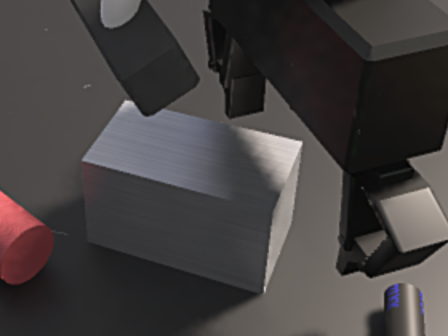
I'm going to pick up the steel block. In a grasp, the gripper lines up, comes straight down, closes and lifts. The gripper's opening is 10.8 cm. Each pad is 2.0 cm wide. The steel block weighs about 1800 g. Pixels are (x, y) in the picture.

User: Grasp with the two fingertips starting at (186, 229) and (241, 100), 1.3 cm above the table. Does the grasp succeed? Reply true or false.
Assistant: false
